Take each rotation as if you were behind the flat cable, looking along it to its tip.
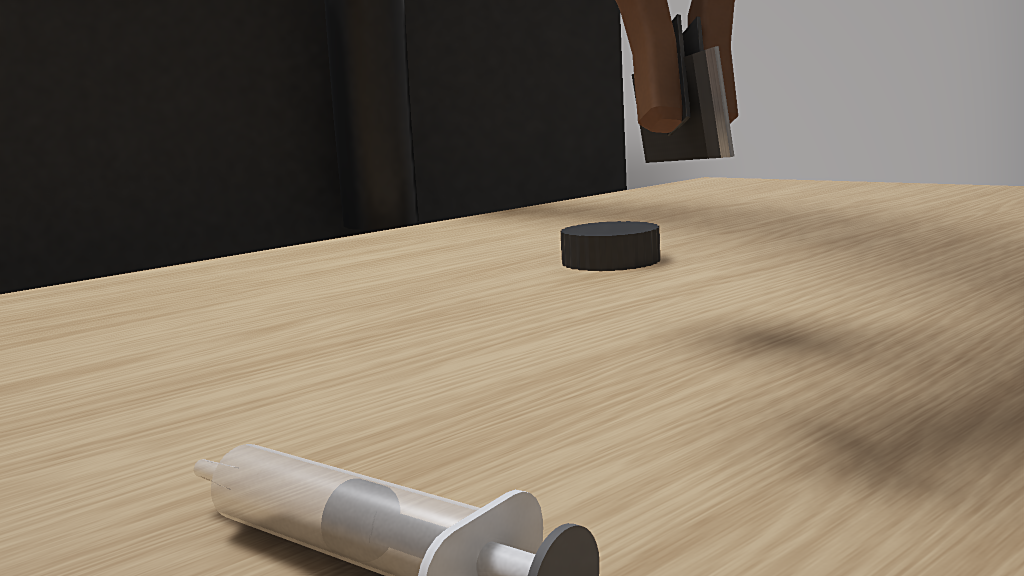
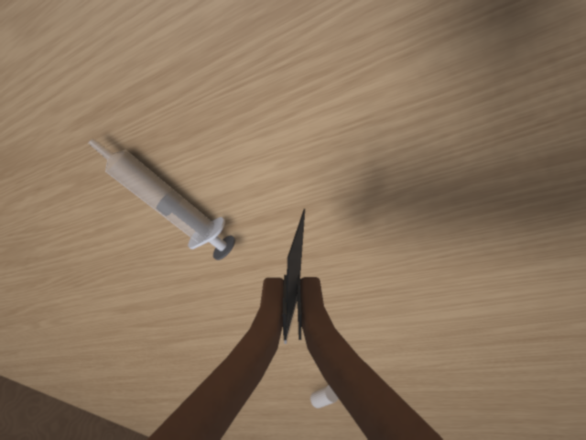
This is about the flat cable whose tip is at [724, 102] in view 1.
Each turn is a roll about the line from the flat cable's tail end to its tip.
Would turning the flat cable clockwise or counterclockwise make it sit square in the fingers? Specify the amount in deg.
Counterclockwise, 14°
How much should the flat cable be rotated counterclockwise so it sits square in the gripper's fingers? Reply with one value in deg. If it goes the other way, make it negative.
14
